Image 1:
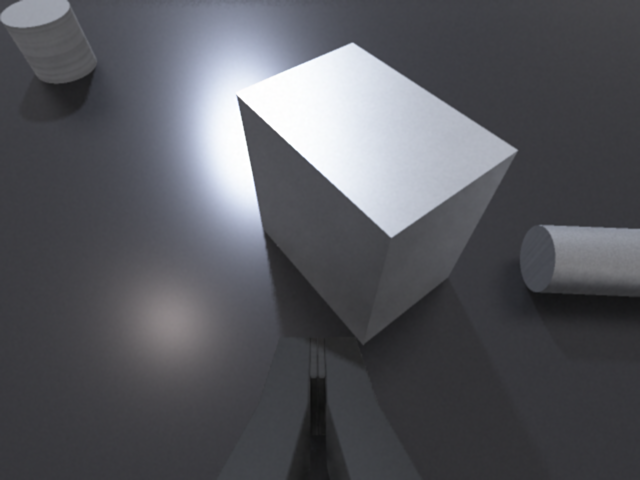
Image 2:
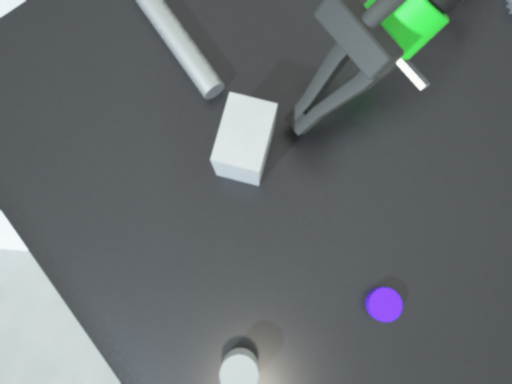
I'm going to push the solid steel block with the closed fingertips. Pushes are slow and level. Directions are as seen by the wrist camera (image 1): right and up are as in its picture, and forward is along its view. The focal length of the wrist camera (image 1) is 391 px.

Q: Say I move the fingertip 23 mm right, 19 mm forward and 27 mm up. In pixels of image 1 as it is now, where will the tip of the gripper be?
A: [385, 267]

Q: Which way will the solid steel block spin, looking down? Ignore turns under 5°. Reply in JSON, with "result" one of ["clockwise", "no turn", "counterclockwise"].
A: {"result": "counterclockwise"}

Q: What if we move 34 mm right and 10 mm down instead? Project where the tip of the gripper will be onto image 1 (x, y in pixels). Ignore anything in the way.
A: [431, 396]

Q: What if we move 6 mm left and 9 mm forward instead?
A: [298, 354]

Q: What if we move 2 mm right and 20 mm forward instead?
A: [325, 345]

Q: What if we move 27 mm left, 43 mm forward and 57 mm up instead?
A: [252, 191]

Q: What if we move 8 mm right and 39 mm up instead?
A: [345, 234]

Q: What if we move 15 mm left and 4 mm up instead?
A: [266, 348]
